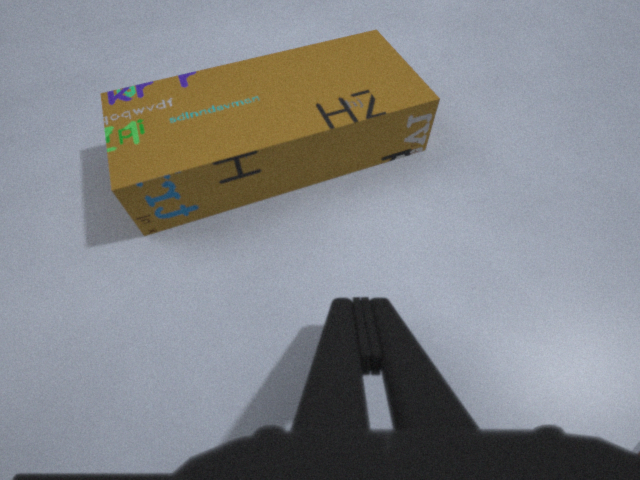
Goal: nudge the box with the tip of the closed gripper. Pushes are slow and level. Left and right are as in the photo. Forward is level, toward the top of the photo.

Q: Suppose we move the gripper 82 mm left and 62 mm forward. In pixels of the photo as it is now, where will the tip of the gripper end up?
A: (139, 158)

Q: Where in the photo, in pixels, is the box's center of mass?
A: (271, 123)

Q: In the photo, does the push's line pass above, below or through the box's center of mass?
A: Below it

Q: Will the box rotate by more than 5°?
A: Yes

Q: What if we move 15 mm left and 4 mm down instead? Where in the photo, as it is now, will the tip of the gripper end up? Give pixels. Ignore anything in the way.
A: (308, 310)
